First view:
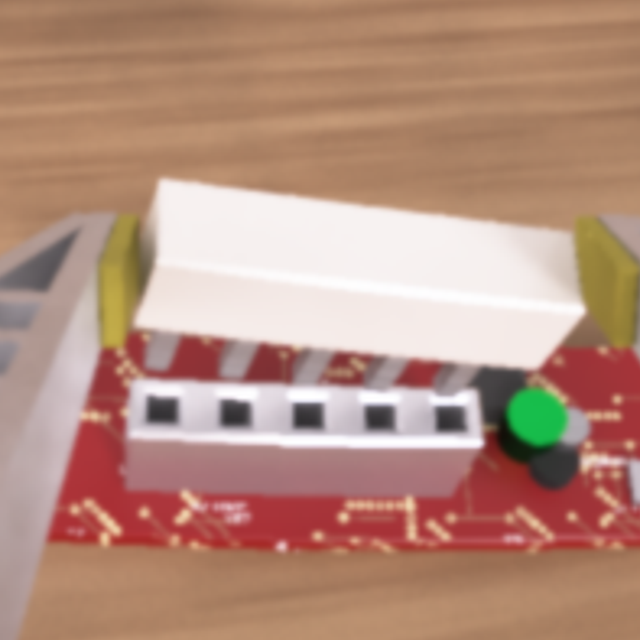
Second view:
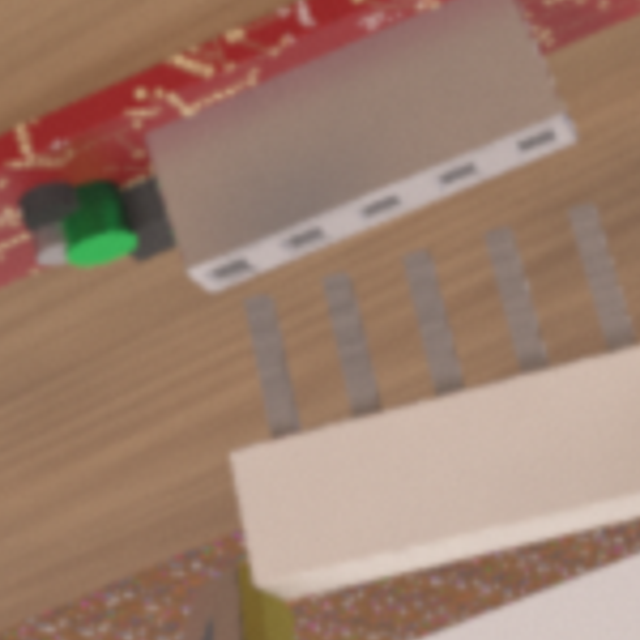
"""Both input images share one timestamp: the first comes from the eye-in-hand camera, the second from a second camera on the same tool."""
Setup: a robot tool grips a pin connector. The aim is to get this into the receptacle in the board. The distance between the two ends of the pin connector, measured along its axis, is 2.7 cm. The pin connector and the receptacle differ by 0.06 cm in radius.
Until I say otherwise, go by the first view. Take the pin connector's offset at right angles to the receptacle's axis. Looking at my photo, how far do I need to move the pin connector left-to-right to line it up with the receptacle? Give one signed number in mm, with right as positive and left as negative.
+1.9 mm
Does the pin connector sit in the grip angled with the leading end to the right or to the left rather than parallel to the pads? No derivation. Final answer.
left
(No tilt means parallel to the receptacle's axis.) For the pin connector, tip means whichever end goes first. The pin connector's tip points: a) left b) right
a
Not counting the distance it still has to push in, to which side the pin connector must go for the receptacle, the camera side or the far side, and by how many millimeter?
To the camera side, 1.5 mm.
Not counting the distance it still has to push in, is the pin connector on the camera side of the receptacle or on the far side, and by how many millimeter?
On the far side, 1.5 mm.
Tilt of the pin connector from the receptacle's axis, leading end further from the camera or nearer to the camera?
nearer
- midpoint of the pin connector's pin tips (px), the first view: (303, 376)
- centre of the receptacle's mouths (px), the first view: (309, 412)
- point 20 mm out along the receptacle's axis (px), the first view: (339, 326)
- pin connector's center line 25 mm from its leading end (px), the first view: (370, 259)
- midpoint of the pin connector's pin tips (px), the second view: (416, 255)
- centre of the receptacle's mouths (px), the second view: (381, 209)
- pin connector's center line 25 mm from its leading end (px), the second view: (481, 517)
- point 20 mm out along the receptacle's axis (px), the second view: (453, 404)
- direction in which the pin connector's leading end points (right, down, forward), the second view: [-0.15, -0.87, 0.47]
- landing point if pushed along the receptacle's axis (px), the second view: (399, 209)
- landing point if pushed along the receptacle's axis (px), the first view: (296, 395)
